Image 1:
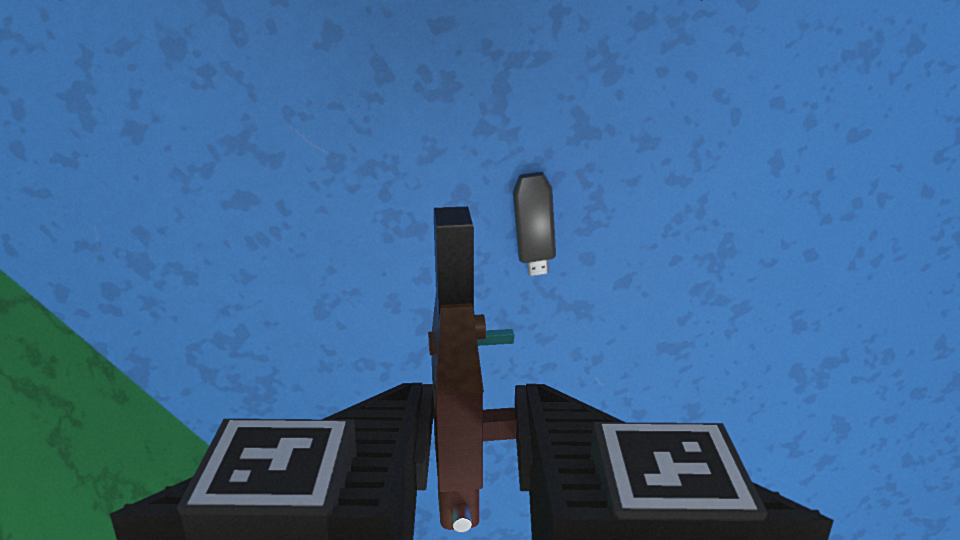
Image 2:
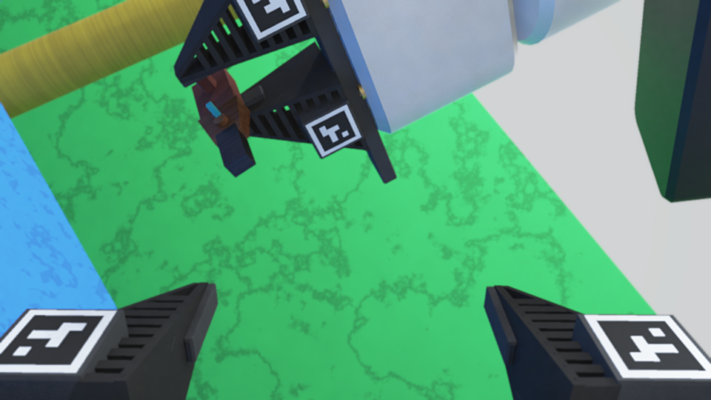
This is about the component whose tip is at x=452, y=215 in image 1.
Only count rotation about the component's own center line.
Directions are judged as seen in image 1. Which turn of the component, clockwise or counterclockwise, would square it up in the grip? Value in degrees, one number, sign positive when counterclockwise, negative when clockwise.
-6
